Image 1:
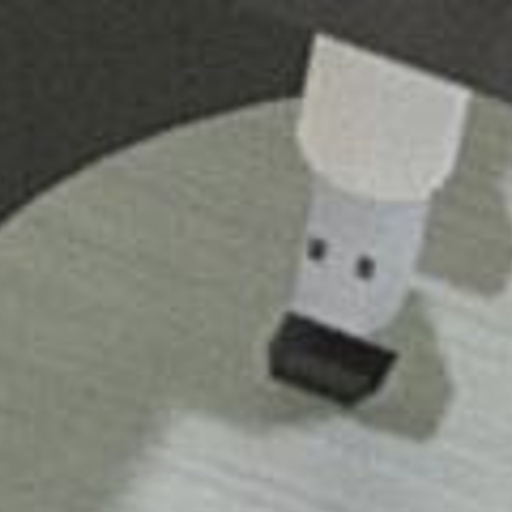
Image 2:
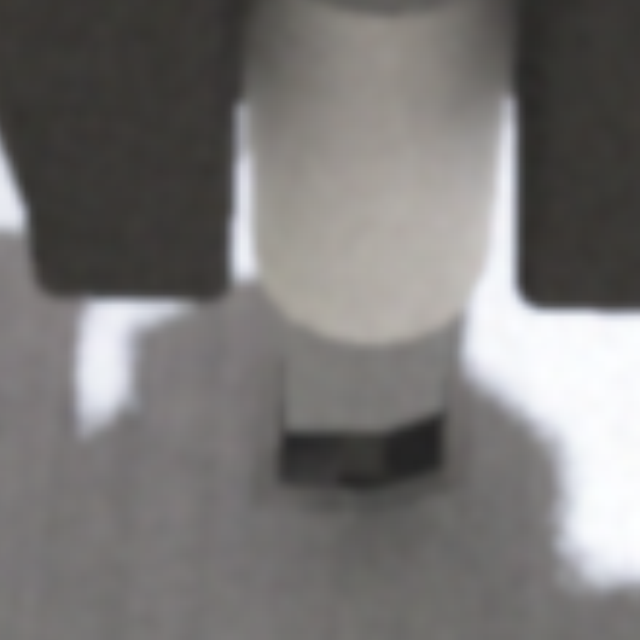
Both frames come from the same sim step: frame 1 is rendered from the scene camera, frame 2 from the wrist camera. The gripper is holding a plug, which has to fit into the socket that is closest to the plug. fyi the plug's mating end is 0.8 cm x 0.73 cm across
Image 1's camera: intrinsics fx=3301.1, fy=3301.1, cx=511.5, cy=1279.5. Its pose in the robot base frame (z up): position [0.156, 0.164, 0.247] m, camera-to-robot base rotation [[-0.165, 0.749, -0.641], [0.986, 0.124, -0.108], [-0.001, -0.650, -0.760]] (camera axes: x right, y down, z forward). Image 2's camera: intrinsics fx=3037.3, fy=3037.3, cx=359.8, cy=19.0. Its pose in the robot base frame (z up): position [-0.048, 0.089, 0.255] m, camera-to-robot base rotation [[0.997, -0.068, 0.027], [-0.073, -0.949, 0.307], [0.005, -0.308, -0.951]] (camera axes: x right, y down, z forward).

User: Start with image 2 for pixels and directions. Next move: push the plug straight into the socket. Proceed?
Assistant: Yes. It's lined up and straight, so guide it straight in.
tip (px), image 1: (341, 297)
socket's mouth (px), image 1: (326, 362)
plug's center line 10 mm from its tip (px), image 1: (368, 178)
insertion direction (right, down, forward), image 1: [-0.22, 0.58, 0.78]
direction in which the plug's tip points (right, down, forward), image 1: [-0.22, 0.58, 0.78]
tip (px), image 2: (366, 355)
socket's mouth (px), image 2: (363, 406)
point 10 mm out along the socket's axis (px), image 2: (367, 316)
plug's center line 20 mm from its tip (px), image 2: (374, 148)
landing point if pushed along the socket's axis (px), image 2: (364, 406)
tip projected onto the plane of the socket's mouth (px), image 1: (326, 362)
